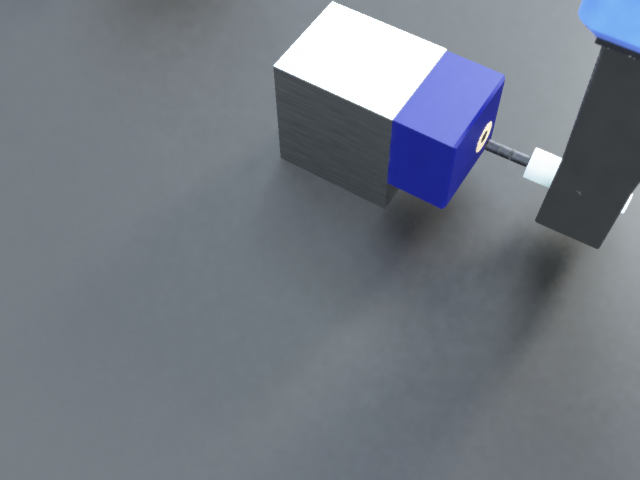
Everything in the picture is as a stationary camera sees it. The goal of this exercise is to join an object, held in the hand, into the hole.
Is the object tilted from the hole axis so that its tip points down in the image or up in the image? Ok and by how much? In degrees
Down, 1°
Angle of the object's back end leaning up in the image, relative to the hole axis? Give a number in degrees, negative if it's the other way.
1
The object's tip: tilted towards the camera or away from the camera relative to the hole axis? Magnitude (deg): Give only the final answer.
Towards, 5°
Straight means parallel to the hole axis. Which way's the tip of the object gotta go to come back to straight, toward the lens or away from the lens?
Away
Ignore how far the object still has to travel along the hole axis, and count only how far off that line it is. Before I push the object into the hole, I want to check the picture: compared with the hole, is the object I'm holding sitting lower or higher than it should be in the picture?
lower
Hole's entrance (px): [484, 136]
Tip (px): [486, 143]
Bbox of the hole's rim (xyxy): [480, 130, 487, 143]
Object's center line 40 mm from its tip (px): [613, 197]
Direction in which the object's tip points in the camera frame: [-0.88, -0.42, 0.23]
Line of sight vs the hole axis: 79°
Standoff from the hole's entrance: 1.1 mm
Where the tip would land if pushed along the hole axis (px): [482, 142]
